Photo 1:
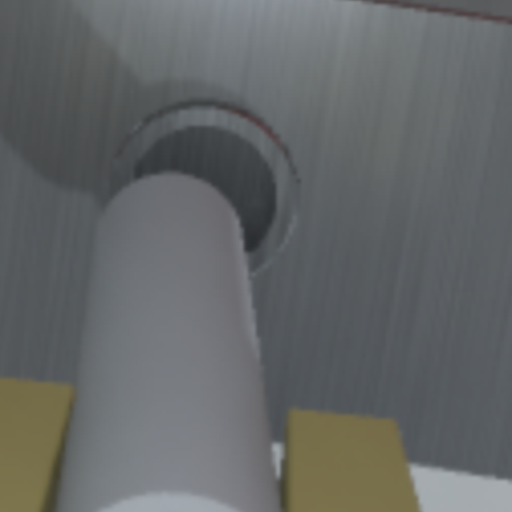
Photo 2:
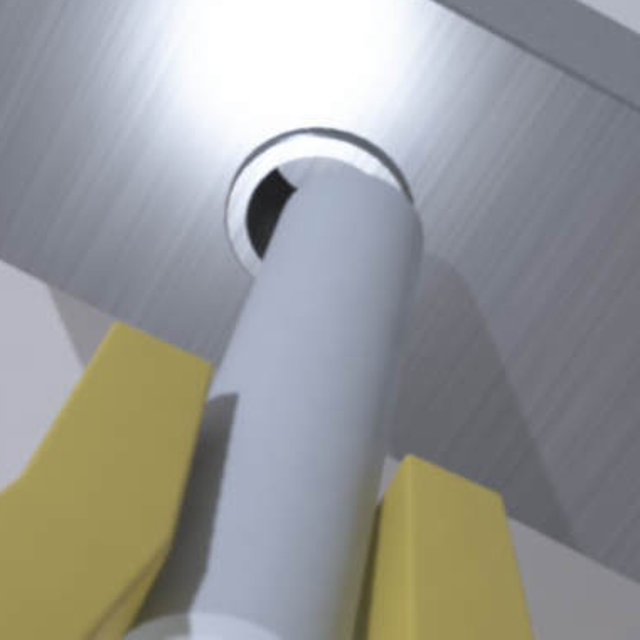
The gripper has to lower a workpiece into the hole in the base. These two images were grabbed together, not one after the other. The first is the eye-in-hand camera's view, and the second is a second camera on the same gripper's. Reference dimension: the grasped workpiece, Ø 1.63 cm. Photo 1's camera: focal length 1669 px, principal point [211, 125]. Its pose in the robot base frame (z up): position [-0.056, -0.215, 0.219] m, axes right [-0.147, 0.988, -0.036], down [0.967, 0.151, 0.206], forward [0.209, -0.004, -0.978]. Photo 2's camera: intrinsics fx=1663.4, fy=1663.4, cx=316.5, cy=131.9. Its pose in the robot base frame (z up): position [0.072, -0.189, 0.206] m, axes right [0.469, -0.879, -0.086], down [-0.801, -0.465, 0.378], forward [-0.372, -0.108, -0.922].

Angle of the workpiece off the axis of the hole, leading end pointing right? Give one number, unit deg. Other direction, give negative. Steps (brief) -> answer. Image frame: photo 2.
Leading end at [351, 235]
50 mm back along its center line: [282, 473]
If it were straight, that would be at [311, 496]
The difference has a component of 32.6 px left
At about 12.0 px/mm, that's 32.6 / 12.0 = 2.7 mm
Its back end leans asin(2.7 / 50) = 3° that way, so its leading end points right
Final answer: 3
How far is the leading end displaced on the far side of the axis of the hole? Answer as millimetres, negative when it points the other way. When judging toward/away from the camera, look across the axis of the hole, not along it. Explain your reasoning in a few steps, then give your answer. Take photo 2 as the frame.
Photo 2: leading end at [351, 235], hole at [318, 223]
Photo 1: leading end at [169, 241], hole at [202, 198]
Let g be the gap along the axis, d the offset away from photo 2's camera, and s the offset to the right in photo 2
s ≈ 4.0 mm
In photo 2 it looks 0.6 mm out along the axis: 0.44 g + 0.9 d - 0.02 s = 0.6
In photo 1 it looks 5.3 mm out along the axis: 0.25 g - 0.91 d + 0.33 s = 5.3
Solving: g = 6.7 mm, d = -2.5 mm
Final answer: -2.5
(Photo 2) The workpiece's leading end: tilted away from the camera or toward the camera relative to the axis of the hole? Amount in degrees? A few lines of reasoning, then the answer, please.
If it were straight, the workpiece would be seen about 26° from end-on
It's seen about 24° from end-on
Its back end leans 26 - 24 = 2° toward the camera, so its leading end points away from the camera
Final answer: Away, 2°
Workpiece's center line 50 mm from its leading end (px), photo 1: [168, 420]
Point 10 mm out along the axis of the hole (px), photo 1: [199, 220]
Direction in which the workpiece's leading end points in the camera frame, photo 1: [-0.02, -0.23, 0.97]
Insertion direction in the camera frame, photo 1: [0.04, -0.21, 0.98]
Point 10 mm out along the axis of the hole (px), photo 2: [310, 262]
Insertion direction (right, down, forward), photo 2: [0.09, -0.38, 0.92]
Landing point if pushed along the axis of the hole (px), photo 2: [355, 209]
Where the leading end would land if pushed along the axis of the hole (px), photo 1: [173, 225]
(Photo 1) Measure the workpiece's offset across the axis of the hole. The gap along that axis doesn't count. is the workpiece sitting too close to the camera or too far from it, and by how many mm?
too far from the camera, 3.8 mm
